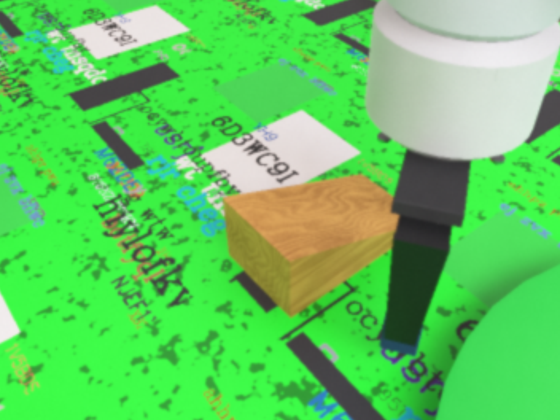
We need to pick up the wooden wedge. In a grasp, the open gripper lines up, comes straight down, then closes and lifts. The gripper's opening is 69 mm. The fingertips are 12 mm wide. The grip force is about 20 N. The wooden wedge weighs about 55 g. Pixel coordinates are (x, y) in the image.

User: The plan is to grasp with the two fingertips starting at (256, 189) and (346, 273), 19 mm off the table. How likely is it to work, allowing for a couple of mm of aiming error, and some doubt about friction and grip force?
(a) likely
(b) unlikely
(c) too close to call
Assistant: a
